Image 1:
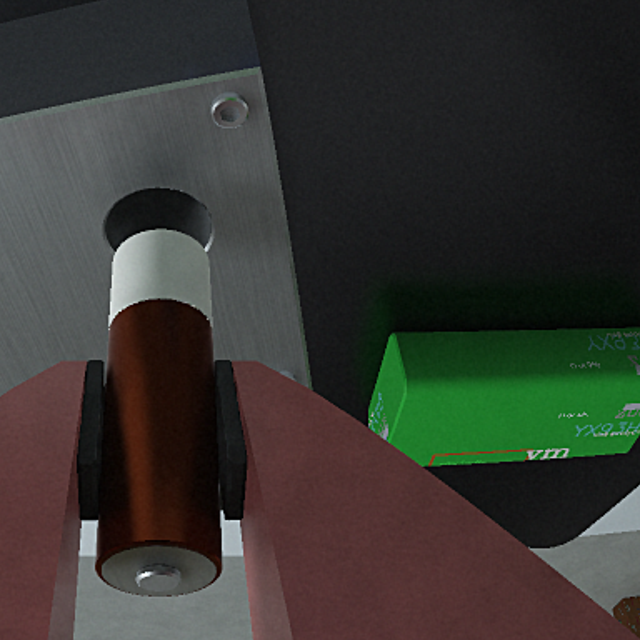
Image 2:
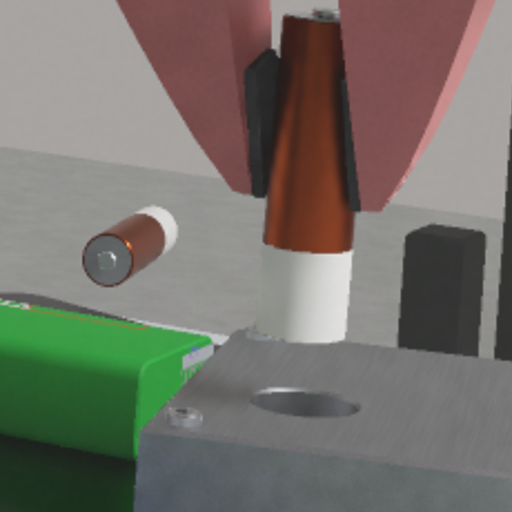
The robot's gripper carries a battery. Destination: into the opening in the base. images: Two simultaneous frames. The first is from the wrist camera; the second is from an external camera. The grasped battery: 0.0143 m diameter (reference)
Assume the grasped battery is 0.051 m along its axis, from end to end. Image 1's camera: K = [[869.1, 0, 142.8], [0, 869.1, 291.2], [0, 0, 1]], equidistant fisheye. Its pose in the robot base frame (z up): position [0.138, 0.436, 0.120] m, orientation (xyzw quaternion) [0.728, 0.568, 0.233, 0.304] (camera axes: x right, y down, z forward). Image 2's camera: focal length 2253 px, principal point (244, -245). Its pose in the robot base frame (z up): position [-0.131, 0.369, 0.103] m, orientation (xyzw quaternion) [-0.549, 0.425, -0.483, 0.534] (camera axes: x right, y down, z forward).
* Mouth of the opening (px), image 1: (158, 231)
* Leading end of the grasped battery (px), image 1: (161, 263)
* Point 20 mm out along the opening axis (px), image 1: (159, 323)
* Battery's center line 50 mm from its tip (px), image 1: (158, 572)
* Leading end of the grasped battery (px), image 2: (299, 334)
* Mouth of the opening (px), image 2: (304, 402)
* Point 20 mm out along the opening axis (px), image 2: (313, 275)
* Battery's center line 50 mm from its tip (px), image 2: (327, 17)
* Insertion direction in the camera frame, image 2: [-0.08, 1.00, -0.04]
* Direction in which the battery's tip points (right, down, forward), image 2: [-0.09, 1.00, -0.03]
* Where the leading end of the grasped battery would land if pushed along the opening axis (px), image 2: (294, 406)
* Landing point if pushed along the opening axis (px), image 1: (160, 214)

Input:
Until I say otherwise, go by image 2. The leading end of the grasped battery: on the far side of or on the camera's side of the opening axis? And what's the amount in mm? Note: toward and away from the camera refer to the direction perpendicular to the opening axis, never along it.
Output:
Camera's side, 3.2 mm

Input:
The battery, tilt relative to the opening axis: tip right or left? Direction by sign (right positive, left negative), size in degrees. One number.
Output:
-1

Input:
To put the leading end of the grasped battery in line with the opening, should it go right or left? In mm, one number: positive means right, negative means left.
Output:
1.5

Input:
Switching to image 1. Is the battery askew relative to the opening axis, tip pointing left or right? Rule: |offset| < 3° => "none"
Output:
none
